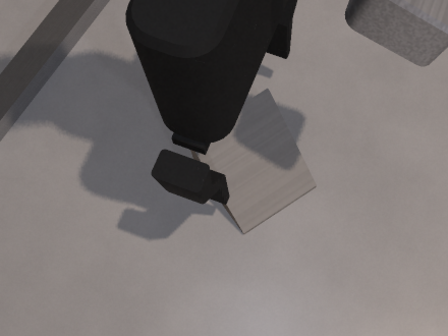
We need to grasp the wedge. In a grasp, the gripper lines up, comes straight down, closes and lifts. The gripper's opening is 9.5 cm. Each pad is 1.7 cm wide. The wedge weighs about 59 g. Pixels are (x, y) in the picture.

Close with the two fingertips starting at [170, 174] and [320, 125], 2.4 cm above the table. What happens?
It's held firmly, and lifts cleanly.
